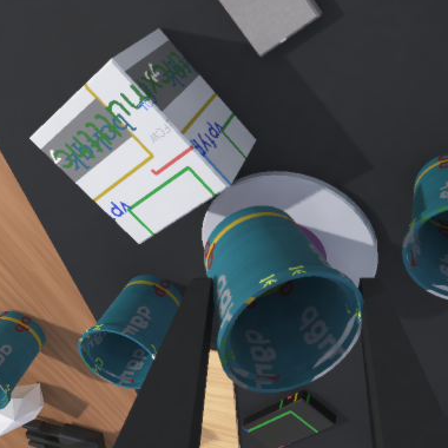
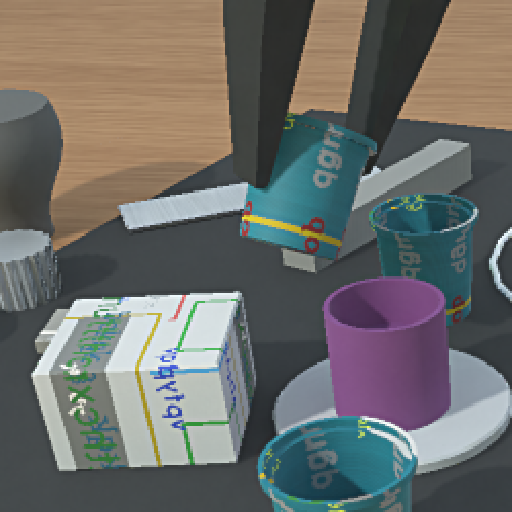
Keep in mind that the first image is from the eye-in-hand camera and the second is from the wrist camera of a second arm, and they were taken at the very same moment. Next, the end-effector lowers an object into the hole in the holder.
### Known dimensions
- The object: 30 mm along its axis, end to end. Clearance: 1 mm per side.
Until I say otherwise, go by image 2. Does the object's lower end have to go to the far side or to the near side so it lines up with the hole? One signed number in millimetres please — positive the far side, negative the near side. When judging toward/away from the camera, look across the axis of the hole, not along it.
-22.8

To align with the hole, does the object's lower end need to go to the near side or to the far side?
near side

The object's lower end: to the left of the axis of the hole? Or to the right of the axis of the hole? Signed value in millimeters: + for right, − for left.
-21.7

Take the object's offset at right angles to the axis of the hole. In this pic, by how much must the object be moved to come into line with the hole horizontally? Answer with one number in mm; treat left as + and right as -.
-21.7 mm

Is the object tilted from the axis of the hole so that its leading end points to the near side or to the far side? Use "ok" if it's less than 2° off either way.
near side

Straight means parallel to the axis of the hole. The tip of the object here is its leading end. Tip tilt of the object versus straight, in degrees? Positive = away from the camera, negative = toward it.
-26°

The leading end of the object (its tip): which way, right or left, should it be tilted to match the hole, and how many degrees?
Right, 20°

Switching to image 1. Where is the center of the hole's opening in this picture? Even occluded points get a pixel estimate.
[263, 316]

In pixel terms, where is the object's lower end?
[253, 248]

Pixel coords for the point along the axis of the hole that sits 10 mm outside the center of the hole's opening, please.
[254, 344]

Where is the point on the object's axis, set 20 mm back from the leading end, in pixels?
[279, 301]

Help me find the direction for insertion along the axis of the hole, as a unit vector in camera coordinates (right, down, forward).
[0.21, -0.50, 0.84]

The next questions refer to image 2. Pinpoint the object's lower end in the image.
[288, 247]

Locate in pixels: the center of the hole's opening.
[384, 303]

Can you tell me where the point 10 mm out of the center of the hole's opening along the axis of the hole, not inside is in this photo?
[380, 264]

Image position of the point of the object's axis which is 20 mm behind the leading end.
[306, 168]

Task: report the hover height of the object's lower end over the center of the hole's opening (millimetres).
6.7

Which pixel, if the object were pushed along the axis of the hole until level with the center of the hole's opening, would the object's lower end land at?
[291, 272]

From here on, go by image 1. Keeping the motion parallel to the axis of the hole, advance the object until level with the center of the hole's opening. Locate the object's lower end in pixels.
[259, 231]
